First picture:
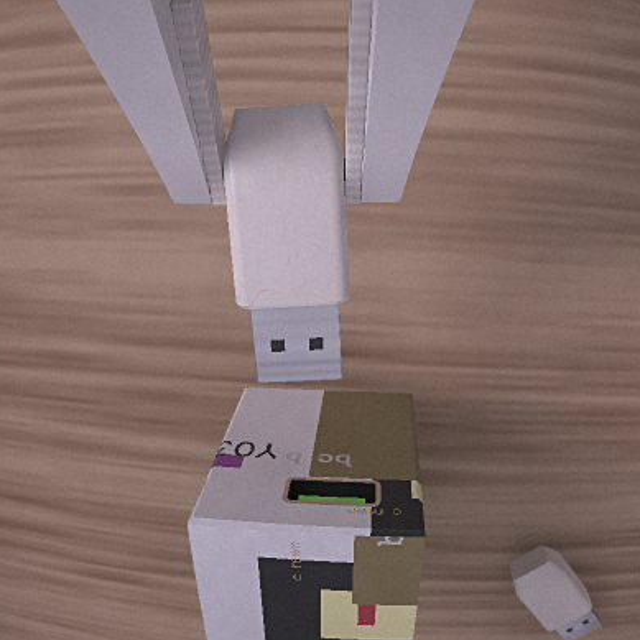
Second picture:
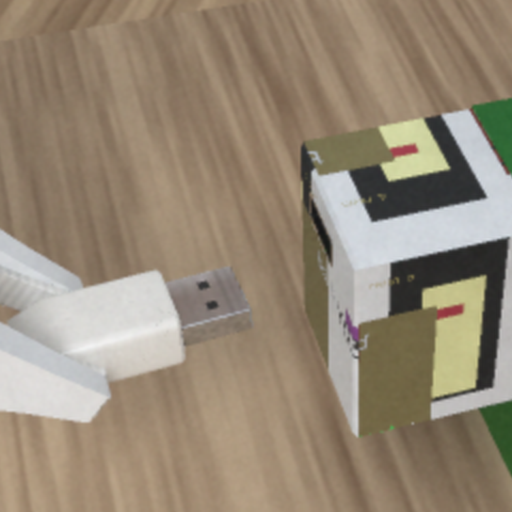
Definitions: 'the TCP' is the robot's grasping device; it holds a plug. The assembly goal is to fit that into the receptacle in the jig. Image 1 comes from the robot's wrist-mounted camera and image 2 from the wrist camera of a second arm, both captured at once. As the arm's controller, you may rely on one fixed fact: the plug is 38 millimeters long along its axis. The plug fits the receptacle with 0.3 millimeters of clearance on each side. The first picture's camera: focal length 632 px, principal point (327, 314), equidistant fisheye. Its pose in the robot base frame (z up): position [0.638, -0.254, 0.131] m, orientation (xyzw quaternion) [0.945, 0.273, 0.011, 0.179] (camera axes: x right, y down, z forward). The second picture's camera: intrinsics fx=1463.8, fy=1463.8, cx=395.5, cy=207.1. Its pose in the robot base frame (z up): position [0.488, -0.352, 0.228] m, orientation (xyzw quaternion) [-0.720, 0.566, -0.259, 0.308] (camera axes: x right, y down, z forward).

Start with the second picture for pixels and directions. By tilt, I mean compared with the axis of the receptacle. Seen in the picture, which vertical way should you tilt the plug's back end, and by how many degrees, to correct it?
Up, 3°

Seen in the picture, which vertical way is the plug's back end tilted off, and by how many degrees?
Down, 3°

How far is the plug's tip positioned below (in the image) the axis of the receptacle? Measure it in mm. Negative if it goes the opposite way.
8.3

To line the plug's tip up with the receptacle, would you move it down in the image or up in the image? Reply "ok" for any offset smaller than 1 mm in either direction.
up

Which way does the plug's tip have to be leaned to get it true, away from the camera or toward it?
Toward

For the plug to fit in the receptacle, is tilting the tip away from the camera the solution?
No

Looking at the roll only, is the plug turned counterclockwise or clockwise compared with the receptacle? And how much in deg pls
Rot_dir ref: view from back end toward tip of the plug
counterclockwise, 4°

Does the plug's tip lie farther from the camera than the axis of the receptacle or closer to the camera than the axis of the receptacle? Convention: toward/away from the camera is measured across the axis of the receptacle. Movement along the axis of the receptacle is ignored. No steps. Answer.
farther
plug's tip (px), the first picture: (300, 375)
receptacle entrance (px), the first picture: (332, 491)
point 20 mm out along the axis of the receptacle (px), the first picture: (332, 367)
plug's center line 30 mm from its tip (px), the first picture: (284, 164)
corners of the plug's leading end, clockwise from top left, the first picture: (260, 370), (342, 366), (342, 380), (257, 384)
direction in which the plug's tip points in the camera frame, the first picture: [0.06, 0.94, 0.33]
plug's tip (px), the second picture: (241, 296)
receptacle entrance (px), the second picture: (321, 229)
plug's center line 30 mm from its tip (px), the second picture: (64, 343)
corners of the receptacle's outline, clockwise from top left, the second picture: (310, 194), (331, 243), (331, 265), (311, 216)
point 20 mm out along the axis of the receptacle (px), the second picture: (205, 253)
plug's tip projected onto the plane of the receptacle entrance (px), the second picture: (329, 277)
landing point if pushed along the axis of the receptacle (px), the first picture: (302, 464)
